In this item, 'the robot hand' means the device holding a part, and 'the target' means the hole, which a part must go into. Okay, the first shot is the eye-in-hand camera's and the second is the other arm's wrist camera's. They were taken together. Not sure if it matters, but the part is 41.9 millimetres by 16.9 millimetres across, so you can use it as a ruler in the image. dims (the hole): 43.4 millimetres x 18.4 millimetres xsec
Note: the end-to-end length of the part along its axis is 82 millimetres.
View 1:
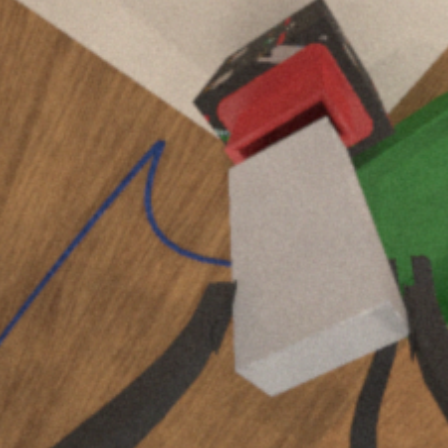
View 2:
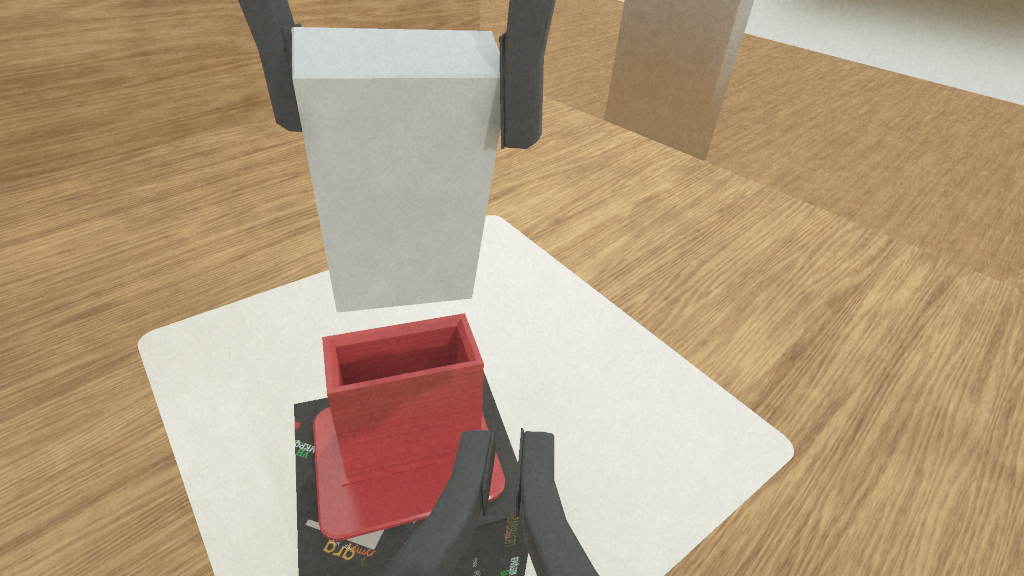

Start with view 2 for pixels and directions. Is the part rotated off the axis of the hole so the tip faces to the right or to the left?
left
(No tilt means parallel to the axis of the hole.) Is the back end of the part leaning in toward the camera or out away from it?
toward
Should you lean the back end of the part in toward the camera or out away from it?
away
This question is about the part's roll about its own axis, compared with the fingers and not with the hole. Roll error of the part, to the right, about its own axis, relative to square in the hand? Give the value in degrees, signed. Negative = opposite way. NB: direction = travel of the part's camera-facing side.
25
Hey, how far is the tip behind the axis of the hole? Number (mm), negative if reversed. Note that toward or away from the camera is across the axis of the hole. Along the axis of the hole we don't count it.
4.1
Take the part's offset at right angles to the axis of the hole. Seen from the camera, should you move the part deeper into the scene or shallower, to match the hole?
Shallower
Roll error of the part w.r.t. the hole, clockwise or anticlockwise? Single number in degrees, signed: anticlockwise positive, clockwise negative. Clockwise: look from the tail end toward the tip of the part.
-3
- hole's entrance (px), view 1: [290, 144]
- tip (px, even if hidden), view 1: [287, 157]
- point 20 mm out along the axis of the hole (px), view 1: [287, 163]
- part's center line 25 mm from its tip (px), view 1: [296, 201]
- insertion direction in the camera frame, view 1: [-0.02, -0.41, 0.91]
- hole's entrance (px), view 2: [401, 350]
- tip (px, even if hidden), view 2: [403, 284]
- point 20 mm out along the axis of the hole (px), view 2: [397, 306]
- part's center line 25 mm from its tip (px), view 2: [402, 233]
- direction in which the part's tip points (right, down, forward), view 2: [-0.15, 0.58, 0.80]
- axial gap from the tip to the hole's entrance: 25.5 mm
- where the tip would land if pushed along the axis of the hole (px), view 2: [408, 340]
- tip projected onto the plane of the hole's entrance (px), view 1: [290, 134]
